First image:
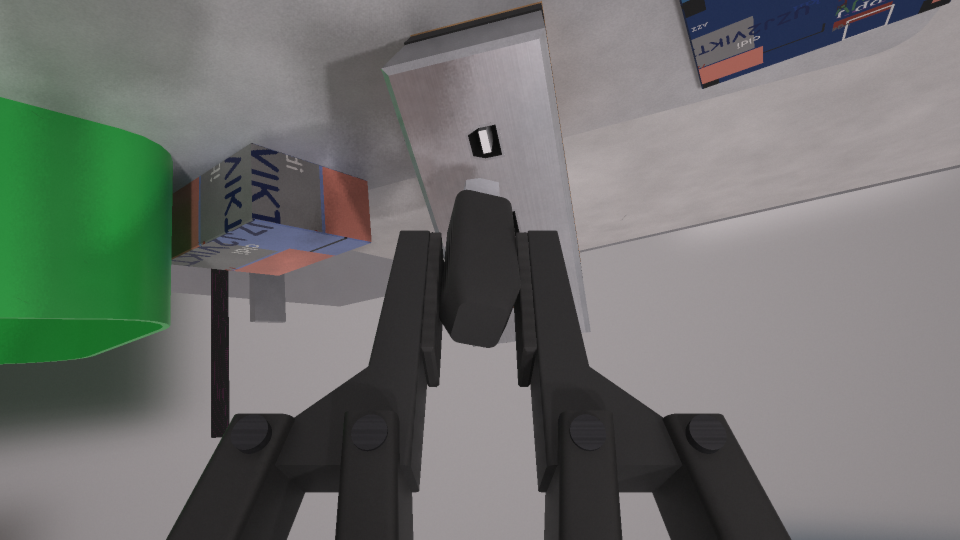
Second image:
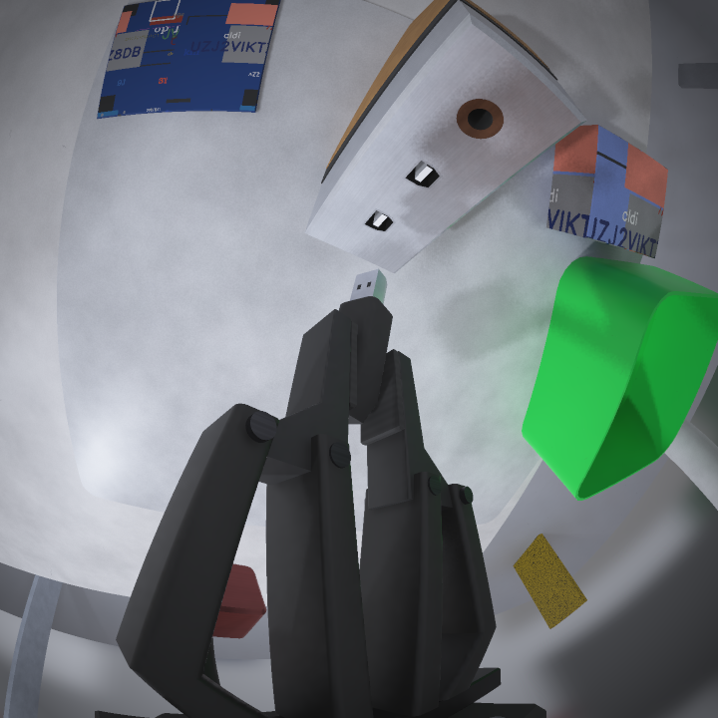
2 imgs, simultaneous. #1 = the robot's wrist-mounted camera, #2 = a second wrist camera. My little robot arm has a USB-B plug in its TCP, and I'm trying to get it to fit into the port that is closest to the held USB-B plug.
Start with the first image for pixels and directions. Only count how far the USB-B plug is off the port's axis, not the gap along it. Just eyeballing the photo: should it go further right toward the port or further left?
It should go further left.
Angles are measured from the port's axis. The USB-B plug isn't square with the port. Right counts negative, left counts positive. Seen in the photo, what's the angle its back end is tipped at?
-4°
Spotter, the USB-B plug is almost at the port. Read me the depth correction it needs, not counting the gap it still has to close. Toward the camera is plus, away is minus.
+2.1 mm
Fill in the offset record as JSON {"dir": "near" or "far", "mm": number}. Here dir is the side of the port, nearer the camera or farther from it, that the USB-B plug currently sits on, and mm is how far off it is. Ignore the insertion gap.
{"dir": "far", "mm": 2.1}
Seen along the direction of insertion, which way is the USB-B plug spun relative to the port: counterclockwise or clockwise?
It's spun clockwise.
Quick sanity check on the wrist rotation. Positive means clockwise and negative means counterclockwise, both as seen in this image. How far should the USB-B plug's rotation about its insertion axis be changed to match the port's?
-28°
